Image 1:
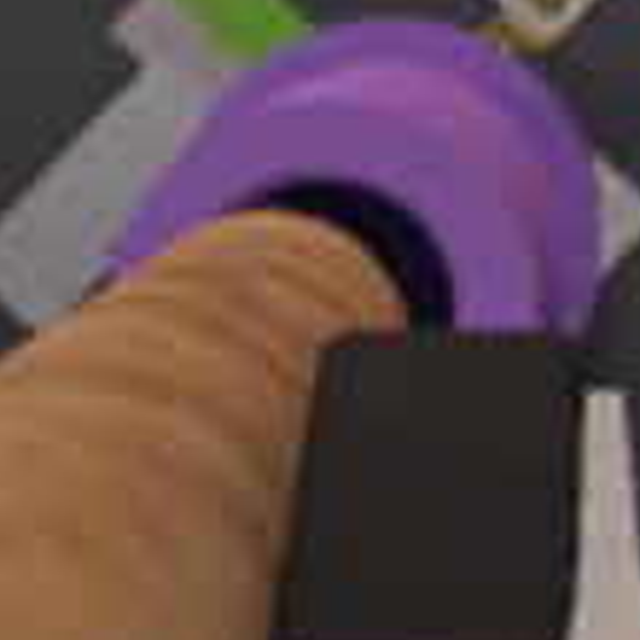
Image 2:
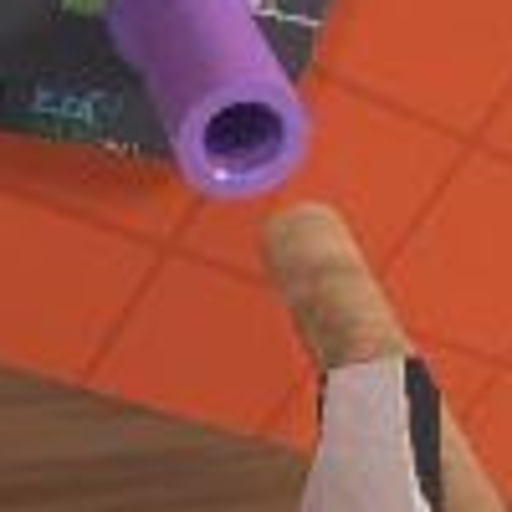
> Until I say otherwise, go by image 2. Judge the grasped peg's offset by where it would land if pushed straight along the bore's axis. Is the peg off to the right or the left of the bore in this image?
The right
